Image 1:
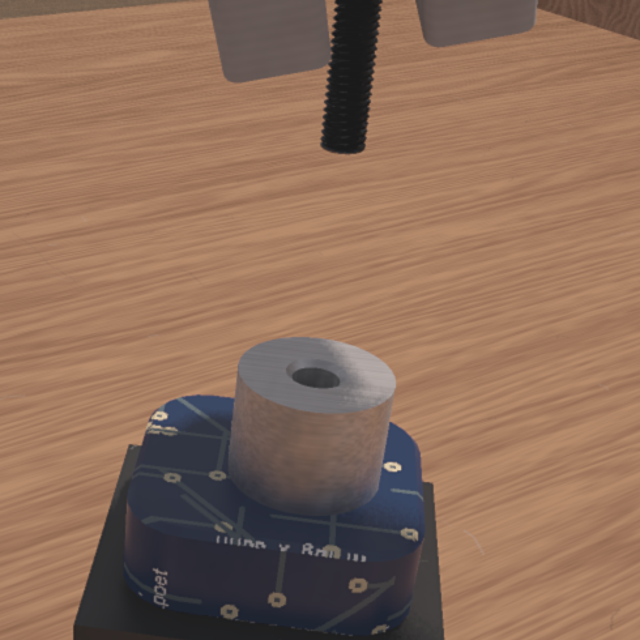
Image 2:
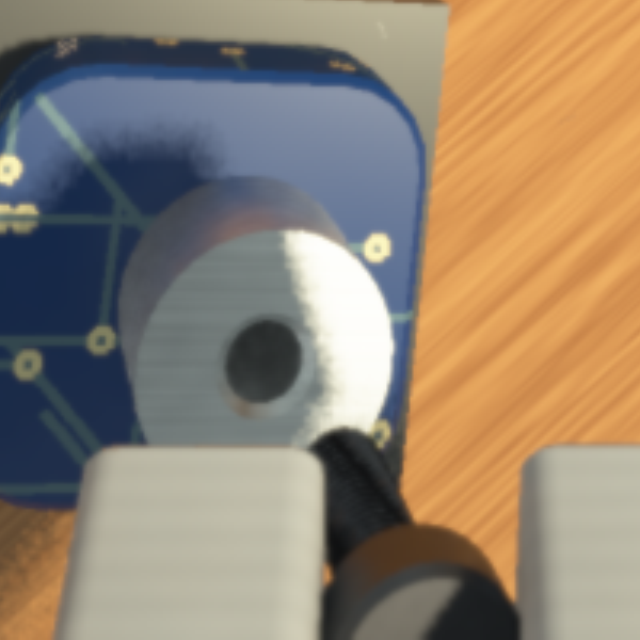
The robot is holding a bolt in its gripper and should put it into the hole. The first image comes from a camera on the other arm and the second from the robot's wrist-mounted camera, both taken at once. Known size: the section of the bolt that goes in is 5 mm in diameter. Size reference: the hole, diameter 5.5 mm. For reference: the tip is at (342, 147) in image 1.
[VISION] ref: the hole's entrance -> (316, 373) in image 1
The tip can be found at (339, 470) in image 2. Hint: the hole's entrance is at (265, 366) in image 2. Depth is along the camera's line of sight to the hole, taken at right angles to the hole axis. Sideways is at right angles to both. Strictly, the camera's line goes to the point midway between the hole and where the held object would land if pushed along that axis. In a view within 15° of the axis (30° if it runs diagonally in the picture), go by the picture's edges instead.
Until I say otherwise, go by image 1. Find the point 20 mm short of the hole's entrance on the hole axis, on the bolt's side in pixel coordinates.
(339, 209)

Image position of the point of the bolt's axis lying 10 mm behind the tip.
(352, 54)

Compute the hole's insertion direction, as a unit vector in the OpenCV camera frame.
[-0.07, 0.87, 0.49]

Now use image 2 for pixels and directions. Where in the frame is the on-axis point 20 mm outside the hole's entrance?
(321, 497)

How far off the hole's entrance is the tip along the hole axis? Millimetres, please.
25.5 mm

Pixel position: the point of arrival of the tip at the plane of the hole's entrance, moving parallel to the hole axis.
(265, 309)

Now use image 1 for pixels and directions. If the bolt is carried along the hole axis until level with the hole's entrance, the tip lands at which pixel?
(313, 357)

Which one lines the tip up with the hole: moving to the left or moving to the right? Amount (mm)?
0.6 mm right

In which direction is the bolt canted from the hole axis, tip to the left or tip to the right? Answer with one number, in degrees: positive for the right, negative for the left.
1

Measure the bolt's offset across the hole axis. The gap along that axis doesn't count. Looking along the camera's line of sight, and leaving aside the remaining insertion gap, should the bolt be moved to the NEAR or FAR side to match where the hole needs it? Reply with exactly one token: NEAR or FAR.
NEAR
